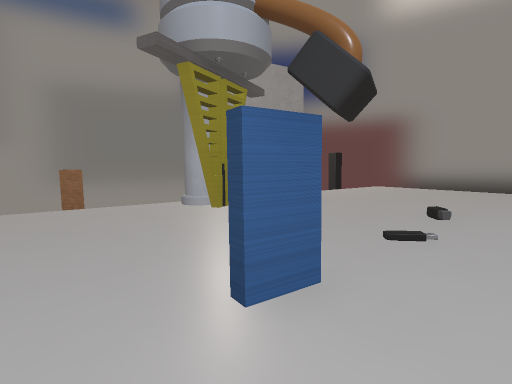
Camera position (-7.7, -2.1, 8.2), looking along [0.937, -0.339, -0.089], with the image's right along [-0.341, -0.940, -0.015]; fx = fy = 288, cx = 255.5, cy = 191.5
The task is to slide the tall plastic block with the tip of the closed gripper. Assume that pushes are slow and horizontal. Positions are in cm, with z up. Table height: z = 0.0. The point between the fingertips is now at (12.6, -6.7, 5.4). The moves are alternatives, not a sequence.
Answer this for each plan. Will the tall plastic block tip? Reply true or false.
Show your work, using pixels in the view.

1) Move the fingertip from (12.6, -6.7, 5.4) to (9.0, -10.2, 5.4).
Center of mass: (277, 203)
Path: (220, 206) to (285, 210)
The push is 5.4 cm up, and the edge of the base is 1.0 cm past the center of mass.
Tipping takes table friction over about 0.2, and most tables have more.
Answer: true

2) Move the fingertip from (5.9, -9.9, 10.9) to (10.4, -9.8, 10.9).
Center of mass: (277, 203)
Path: (304, 113) to (270, 125)
The push is 10.9 cm up, and the edge of the base is 0.9 cm past the center of mass.
Tipping takes table friction over about 0.1, and most tables have more.
Answer: true
